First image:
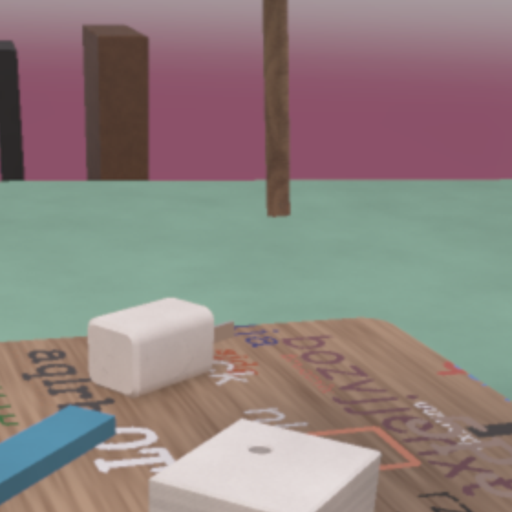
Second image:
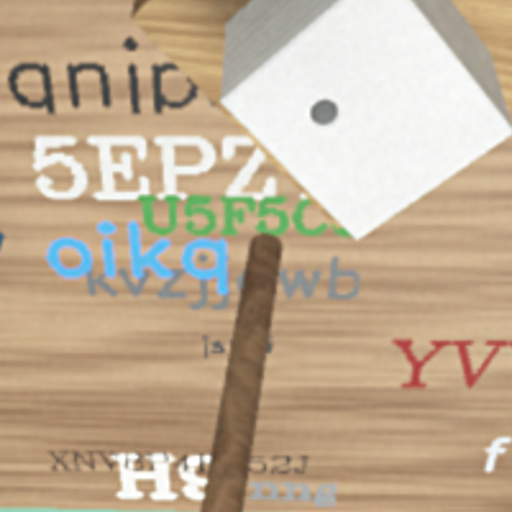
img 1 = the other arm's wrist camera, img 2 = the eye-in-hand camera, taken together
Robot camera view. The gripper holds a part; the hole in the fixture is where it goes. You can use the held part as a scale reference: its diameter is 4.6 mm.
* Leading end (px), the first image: (278, 215)
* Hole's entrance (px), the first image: (260, 448)
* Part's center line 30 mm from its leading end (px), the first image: (275, 36)
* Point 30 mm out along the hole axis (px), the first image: (269, 302)
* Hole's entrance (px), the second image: (324, 113)
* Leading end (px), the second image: (266, 246)
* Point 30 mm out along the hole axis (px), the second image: (330, 217)
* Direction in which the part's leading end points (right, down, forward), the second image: [0.14, -0.77, 0.62]
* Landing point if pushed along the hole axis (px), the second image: (267, 87)
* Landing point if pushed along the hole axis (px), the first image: (264, 429)
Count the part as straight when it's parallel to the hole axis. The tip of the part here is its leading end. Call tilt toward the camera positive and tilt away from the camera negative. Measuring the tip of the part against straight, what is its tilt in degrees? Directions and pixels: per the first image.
+4°
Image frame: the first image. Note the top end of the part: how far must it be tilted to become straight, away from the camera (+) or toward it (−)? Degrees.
-4°
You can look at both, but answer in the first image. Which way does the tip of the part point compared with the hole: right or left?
Right
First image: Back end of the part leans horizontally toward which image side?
Left
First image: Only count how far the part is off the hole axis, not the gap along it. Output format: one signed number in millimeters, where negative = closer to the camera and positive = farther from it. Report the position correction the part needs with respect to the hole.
-10.6
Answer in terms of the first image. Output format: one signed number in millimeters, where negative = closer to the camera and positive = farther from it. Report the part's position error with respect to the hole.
10.6
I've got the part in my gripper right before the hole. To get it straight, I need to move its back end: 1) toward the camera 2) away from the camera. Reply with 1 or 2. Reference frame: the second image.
1
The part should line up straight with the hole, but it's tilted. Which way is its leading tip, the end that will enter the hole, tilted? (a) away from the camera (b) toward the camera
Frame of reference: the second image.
b
